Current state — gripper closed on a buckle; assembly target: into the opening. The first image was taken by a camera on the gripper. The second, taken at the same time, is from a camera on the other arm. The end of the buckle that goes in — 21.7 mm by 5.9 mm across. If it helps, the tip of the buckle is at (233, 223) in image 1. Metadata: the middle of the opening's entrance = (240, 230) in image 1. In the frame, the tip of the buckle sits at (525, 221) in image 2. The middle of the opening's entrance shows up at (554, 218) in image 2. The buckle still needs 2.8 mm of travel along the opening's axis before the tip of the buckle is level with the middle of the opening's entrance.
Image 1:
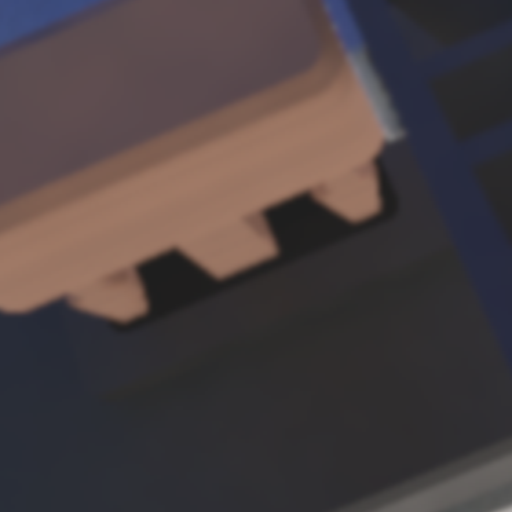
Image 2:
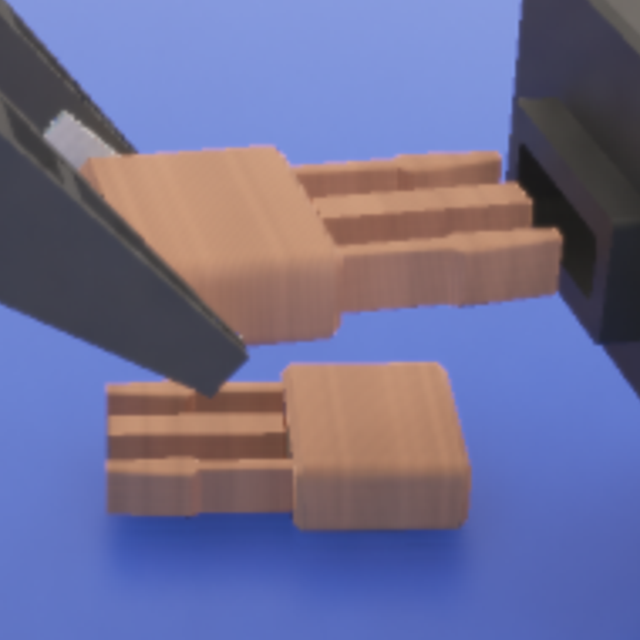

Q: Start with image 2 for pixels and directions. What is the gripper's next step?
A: It's lined up and straight, so push it straight in.
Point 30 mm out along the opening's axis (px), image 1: (145, 144)
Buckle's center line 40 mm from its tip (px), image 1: (88, 92)
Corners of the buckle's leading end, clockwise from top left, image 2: (495, 149), (562, 237), (556, 297), (491, 206)
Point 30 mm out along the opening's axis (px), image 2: (239, 244)
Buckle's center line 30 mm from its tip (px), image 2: (209, 246)
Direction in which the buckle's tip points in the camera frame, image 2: [0.97, -0.12, 0.20]
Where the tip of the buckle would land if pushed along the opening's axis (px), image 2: (554, 218)
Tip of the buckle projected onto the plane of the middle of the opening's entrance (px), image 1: (240, 230)
